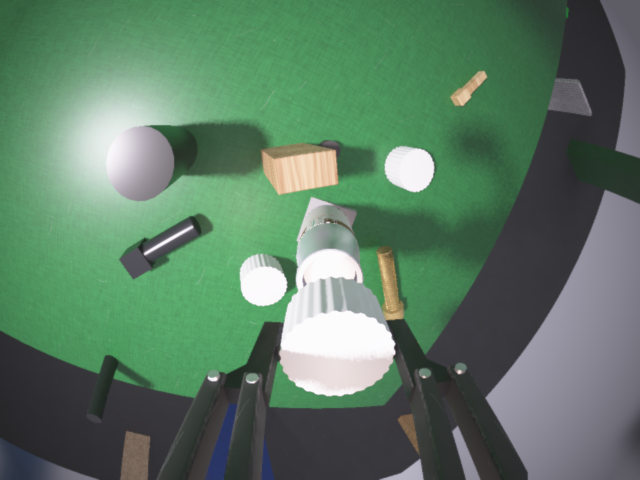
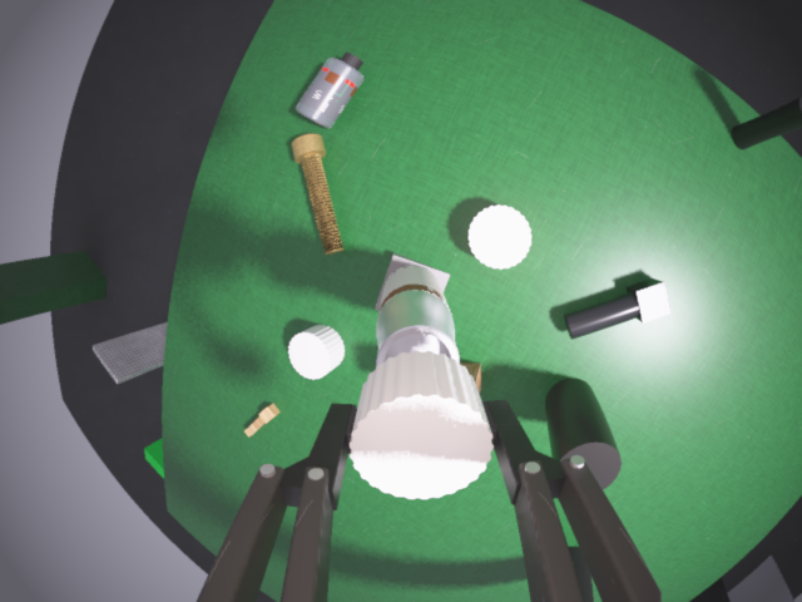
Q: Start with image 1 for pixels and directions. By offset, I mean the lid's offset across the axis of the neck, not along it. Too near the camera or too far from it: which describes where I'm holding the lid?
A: Too far from it.
